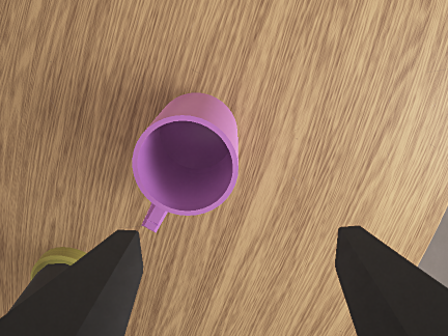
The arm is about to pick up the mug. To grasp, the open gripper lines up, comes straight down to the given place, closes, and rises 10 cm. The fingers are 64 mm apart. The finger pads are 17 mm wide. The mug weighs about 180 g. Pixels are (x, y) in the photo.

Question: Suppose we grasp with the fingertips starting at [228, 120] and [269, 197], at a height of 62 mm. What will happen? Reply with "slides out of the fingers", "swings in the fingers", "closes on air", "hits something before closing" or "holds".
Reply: hits something before closing
